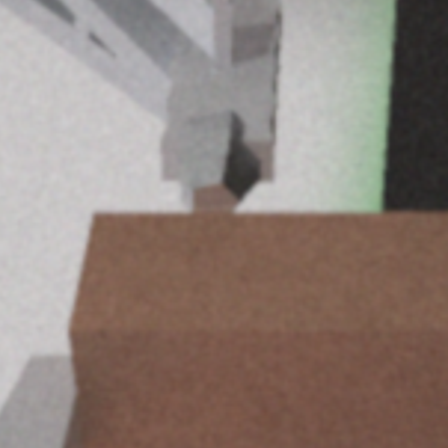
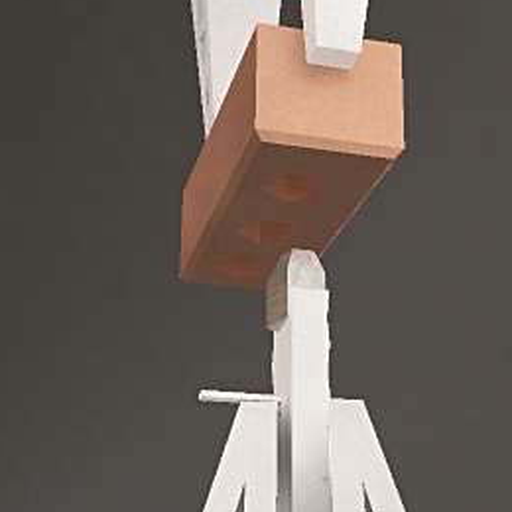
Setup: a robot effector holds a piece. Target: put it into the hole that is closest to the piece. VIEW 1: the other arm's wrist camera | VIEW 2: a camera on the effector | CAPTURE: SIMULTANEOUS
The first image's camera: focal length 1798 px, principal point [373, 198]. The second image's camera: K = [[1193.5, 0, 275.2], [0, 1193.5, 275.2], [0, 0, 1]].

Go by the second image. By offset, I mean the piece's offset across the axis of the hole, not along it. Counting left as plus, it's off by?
-0.7 mm
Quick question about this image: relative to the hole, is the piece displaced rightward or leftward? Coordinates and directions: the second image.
It's displaced rightward.
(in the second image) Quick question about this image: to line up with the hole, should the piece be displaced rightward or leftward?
It should be displaced leftward.
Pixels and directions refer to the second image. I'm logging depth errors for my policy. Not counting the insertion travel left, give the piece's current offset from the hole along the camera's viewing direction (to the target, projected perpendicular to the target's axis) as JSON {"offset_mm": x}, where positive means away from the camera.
{"offset_mm": -4.0}
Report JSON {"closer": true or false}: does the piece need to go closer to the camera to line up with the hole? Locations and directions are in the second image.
{"closer": false}
